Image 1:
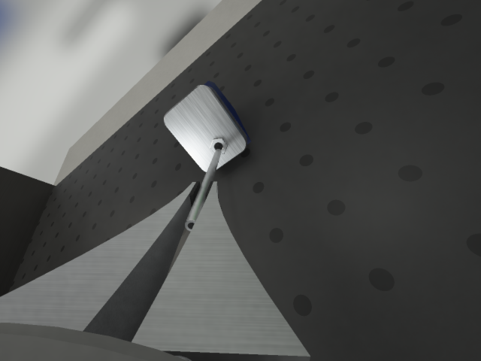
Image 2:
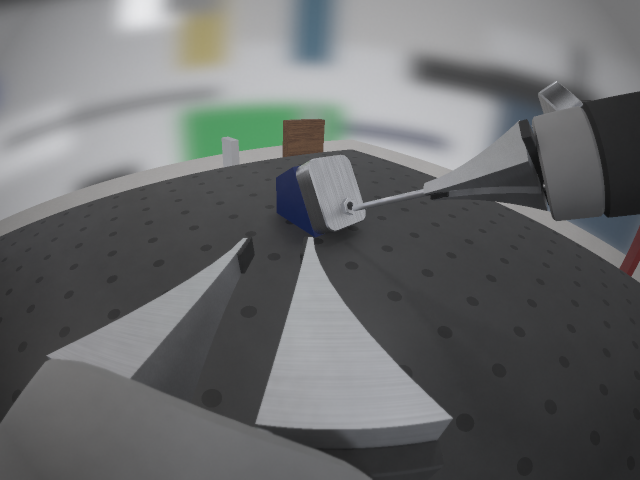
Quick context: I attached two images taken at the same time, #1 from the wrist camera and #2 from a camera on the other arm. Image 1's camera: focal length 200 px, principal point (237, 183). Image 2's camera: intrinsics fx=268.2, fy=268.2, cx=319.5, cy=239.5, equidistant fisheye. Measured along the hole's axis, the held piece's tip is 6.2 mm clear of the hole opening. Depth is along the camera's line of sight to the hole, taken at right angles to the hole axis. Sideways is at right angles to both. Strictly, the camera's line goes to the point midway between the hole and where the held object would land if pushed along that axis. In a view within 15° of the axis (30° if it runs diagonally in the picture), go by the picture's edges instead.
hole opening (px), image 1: (218, 146)
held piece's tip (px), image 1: (218, 151)
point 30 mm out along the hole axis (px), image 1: (214, 154)
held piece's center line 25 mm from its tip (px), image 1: (215, 159)
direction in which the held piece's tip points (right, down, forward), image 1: [0.01, -0.41, 0.91]
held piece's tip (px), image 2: (354, 208)
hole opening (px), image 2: (350, 206)
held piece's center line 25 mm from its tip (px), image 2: (372, 204)
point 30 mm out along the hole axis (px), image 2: (371, 200)
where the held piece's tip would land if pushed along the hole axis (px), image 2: (350, 209)
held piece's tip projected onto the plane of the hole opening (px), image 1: (219, 150)
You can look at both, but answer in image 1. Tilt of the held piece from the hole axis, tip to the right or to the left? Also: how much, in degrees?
2° left
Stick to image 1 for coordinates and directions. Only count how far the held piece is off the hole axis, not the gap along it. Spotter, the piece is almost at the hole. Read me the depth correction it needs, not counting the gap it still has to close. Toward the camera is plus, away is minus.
+2.9 mm
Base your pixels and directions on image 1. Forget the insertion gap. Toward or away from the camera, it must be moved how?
Toward the camera
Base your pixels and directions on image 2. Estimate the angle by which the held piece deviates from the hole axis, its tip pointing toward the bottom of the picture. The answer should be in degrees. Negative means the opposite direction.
-1
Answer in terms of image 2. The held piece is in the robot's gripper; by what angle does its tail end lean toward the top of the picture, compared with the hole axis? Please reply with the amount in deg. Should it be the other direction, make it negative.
-1
